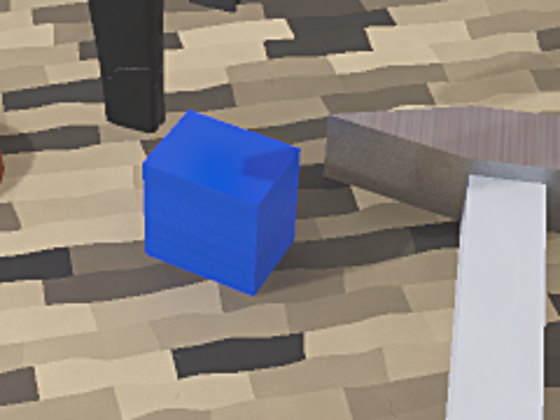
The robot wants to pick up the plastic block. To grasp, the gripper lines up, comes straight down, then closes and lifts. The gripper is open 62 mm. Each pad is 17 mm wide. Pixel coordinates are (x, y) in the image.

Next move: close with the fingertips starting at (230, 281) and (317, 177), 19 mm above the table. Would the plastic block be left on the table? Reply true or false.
false
